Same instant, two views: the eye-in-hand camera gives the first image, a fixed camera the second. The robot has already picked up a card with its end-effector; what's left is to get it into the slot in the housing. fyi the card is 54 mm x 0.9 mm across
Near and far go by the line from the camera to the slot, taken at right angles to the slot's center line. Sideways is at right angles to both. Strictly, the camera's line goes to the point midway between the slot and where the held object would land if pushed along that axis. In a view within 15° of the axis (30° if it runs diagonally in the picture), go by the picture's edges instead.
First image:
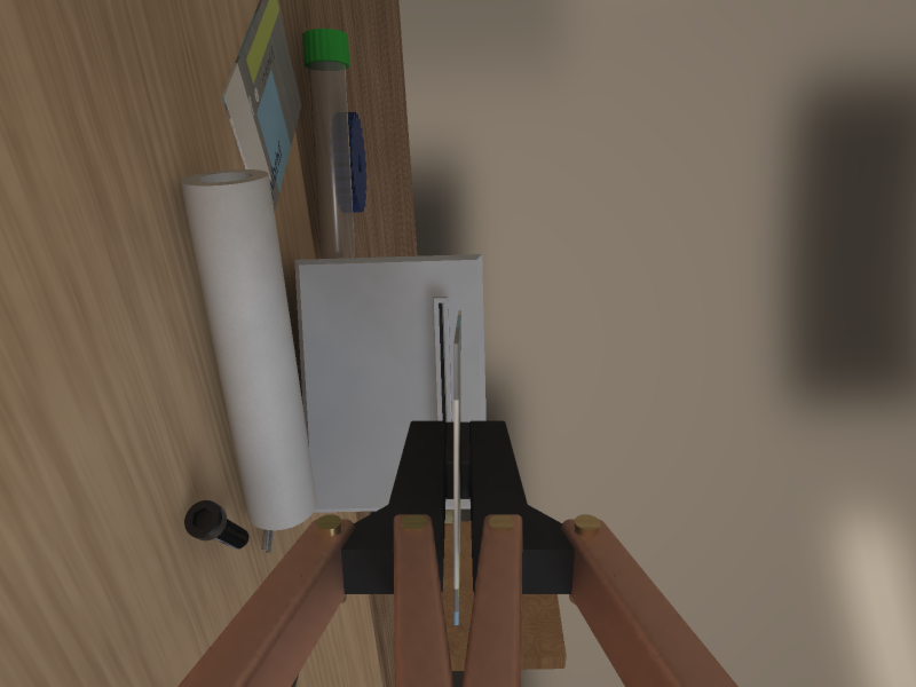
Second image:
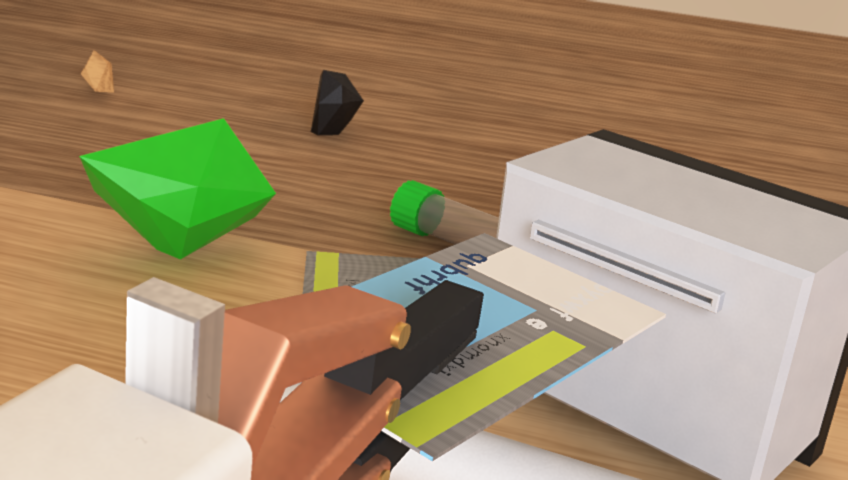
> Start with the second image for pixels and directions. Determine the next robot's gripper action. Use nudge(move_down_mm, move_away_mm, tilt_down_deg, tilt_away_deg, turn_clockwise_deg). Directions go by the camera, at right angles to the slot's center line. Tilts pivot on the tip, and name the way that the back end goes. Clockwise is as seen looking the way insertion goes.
nudge(4.0, 4.8, 0, 0, -2)
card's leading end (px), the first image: x=459, y=396
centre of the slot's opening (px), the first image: x=442, y=380
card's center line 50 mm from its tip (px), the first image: x=458, y=437
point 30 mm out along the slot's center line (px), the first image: x=439, y=397
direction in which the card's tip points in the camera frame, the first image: [0.01, -0.12, 0.99]
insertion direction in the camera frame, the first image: [0.01, -0.12, 0.99]
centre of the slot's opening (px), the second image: x=618, y=265
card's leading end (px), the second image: x=570, y=272
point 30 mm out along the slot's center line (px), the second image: x=556, y=297
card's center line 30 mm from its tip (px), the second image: x=498, y=308
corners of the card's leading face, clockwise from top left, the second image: x=489, y=234, x=661, y=311, x=660, y=314, x=488, y=237
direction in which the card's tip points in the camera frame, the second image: [0.64, -0.25, 0.72]
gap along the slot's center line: 27 mm
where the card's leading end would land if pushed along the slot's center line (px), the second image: x=625, y=245
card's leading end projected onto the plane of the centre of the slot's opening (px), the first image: x=460, y=381
